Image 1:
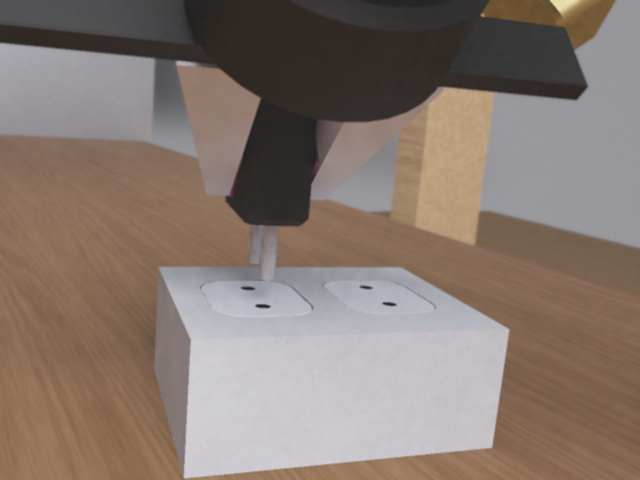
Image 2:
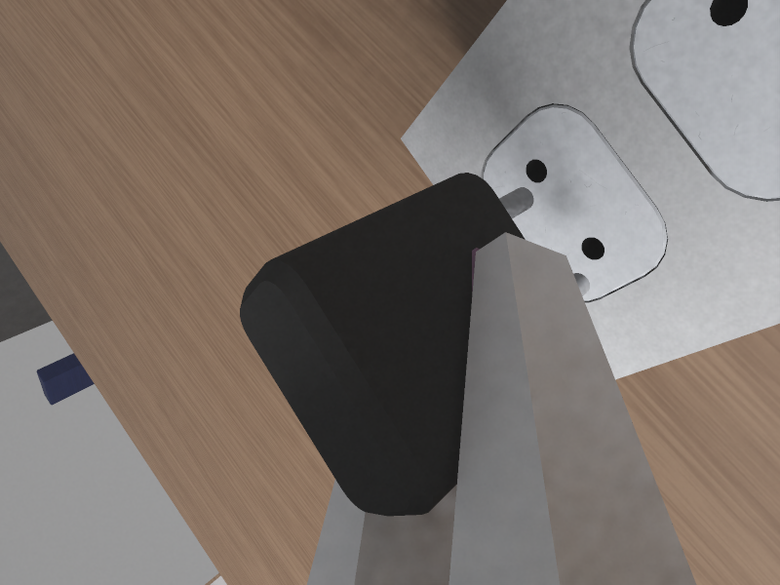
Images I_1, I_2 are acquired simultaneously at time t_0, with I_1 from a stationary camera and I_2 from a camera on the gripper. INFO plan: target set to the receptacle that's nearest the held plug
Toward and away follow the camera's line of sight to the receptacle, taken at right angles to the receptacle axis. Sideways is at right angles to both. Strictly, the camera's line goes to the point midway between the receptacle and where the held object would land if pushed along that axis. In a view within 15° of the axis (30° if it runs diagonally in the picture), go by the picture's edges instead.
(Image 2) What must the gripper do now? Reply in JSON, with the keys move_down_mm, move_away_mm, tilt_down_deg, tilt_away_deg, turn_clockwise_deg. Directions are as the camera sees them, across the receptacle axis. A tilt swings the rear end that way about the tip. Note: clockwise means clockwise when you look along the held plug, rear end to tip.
{"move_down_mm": -3.6, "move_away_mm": 0.2, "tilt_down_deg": 0, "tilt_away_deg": 0, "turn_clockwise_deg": -3}
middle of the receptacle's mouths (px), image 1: (255, 296)
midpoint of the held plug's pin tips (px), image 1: (260, 271)
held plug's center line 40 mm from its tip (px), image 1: (270, 136)
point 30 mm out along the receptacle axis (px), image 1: (261, 199)
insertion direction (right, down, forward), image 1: [-0.09, 0.98, 0.20]
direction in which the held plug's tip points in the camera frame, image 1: [-0.09, 0.98, 0.20]
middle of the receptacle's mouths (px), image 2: (564, 209)
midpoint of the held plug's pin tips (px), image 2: (552, 239)
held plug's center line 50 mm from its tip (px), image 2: (360, 372)
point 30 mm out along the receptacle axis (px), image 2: (473, 267)
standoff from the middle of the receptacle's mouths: 8.9 mm
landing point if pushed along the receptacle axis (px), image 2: (575, 223)
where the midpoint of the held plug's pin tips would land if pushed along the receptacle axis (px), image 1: (258, 300)

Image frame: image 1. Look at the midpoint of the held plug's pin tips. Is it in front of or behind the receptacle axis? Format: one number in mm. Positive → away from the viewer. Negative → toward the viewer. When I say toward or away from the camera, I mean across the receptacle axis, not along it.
-3.4

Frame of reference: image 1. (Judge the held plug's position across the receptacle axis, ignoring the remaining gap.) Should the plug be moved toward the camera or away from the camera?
away from the camera
